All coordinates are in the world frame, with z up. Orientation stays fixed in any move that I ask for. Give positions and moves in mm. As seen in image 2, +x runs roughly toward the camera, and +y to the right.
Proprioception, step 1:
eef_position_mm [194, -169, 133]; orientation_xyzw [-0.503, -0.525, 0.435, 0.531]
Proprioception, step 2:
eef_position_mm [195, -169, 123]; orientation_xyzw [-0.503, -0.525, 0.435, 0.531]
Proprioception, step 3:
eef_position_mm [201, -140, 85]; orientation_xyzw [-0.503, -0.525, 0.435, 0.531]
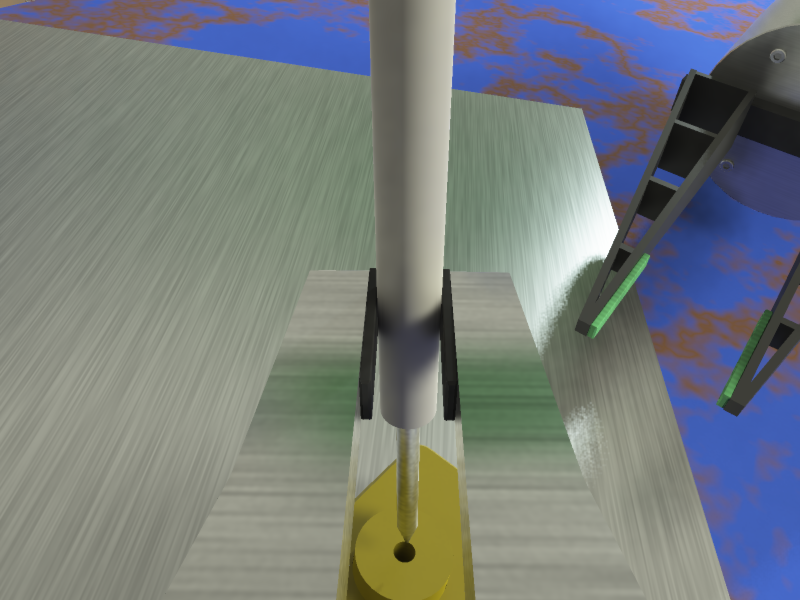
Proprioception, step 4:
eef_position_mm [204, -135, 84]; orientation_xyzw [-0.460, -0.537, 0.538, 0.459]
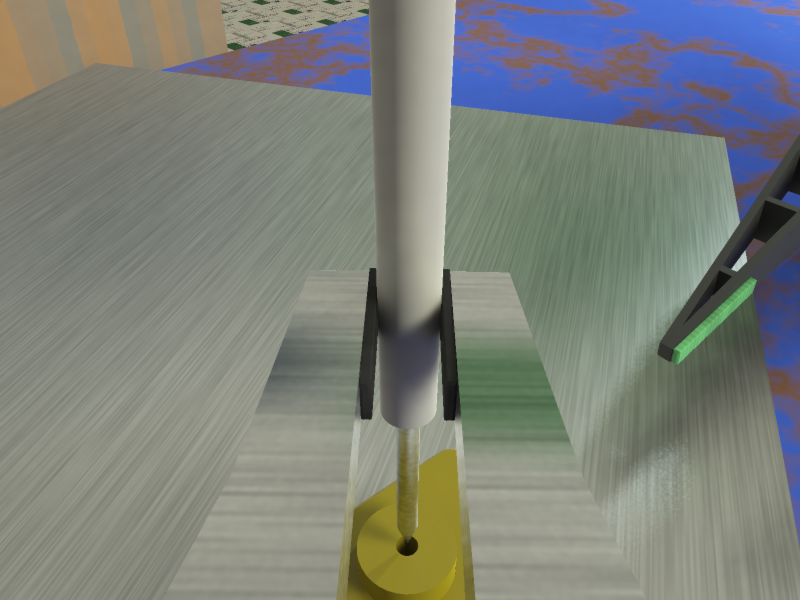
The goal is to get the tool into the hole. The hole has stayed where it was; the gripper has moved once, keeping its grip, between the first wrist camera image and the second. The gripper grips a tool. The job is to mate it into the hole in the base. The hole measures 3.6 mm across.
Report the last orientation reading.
[-0.460, -0.537, 0.538, 0.459]
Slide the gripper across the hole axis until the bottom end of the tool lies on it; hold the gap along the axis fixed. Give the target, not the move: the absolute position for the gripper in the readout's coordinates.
[204, -135, 84]
